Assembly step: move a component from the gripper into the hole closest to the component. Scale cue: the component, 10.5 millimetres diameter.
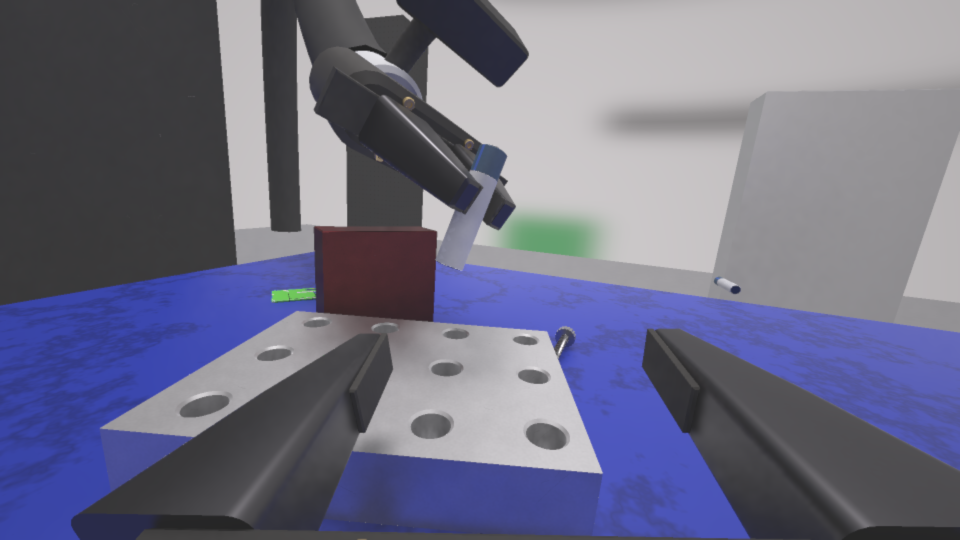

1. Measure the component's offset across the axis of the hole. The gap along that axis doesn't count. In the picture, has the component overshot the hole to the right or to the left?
It has overshot to the left.
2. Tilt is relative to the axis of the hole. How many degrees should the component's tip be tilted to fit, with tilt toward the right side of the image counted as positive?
18°
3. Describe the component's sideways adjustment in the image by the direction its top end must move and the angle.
Left, 18°
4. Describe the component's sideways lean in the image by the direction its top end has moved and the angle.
Right, 18°
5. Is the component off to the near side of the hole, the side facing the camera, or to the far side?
far
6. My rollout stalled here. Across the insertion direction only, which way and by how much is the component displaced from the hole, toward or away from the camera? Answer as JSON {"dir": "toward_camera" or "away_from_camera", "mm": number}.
{"dir": "away_from_camera", "mm": 1.7}
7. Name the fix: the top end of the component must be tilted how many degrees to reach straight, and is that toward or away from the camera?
7 degrees toward the camera
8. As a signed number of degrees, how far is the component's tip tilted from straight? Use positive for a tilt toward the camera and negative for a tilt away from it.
+7°
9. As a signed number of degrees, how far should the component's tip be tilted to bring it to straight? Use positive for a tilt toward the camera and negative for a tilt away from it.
-7°
